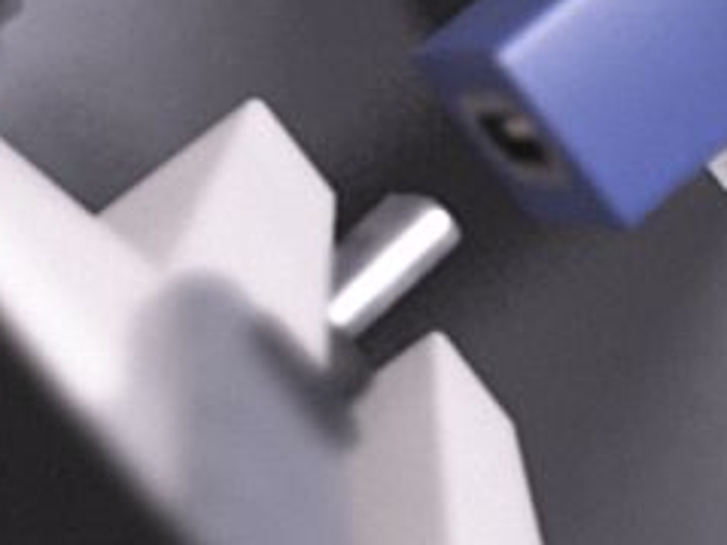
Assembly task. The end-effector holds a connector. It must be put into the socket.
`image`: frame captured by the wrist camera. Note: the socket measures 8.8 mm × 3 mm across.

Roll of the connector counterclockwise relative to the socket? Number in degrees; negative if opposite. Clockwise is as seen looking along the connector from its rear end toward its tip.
0.0

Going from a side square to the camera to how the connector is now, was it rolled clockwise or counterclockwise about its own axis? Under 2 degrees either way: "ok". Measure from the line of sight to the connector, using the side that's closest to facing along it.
Clockwise

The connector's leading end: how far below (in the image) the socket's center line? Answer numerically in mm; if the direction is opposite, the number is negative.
0.1

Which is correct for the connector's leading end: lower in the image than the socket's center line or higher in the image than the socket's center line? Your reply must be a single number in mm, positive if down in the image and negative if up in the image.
0.1

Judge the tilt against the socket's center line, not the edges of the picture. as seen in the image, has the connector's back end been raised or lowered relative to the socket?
it's been lowered.
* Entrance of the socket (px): [513, 138]
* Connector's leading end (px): [428, 213]
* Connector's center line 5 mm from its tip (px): [346, 289]
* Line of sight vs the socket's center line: 78.3 degrees
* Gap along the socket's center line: 5.1 mm
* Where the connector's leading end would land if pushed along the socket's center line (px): [515, 141]
